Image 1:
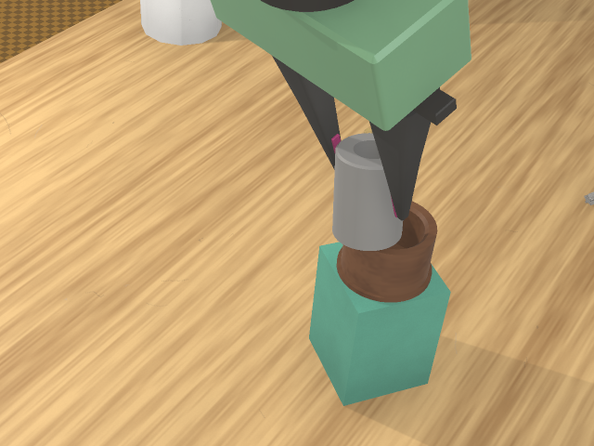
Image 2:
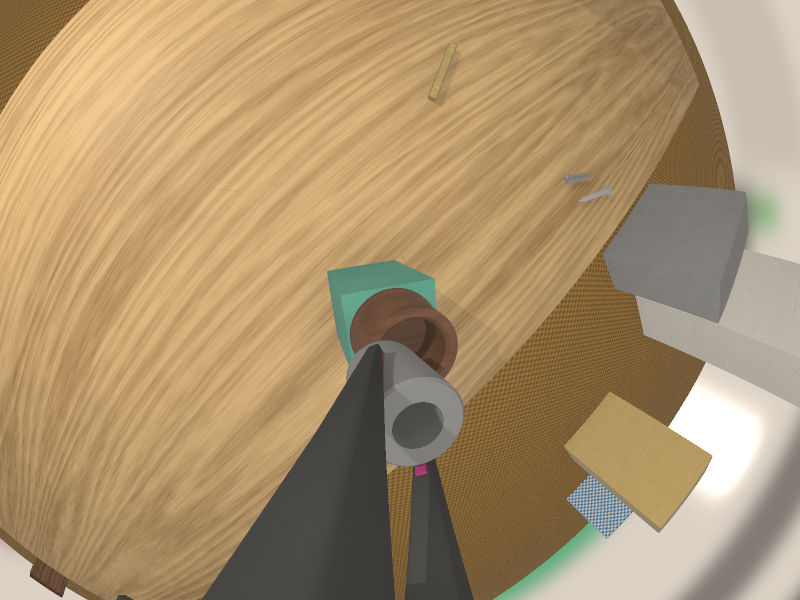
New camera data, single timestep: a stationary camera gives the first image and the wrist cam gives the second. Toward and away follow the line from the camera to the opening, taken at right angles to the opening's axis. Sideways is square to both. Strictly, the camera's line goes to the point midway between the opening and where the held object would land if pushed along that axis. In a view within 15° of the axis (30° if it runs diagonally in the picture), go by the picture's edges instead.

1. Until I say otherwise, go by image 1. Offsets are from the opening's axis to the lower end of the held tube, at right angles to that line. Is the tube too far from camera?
No
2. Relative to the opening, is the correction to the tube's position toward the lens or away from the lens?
Away from the lens
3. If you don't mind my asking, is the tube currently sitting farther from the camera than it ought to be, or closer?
closer
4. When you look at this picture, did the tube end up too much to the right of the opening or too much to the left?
left
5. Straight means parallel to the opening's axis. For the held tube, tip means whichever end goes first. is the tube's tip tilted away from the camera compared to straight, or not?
no
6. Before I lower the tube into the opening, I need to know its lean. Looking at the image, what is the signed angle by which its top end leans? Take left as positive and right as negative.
5°
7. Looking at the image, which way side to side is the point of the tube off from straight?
Right
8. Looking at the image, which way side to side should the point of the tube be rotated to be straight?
Left
